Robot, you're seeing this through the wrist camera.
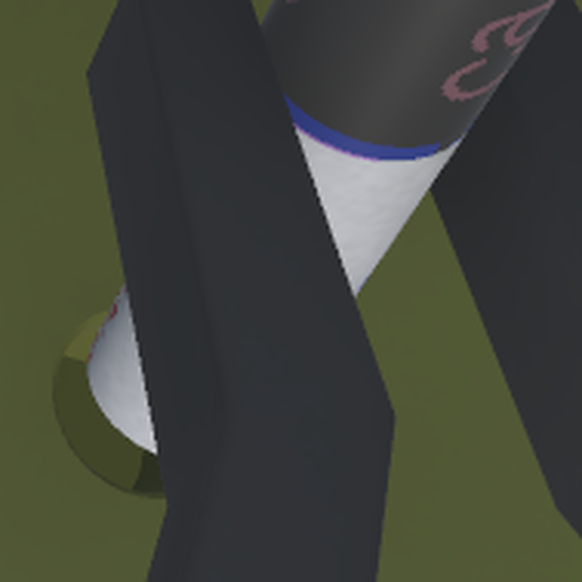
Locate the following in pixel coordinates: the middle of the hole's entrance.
(145, 401)
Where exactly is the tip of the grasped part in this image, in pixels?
(176, 387)
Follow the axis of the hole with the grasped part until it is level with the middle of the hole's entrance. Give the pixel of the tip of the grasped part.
(145, 399)
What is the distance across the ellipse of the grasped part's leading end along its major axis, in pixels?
185 px
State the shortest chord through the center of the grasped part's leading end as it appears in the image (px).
137 px
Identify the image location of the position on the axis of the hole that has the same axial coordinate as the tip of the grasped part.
(176, 388)
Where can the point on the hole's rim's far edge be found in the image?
(220, 370)
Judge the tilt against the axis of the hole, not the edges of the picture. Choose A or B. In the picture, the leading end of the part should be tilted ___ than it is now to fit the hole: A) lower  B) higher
B
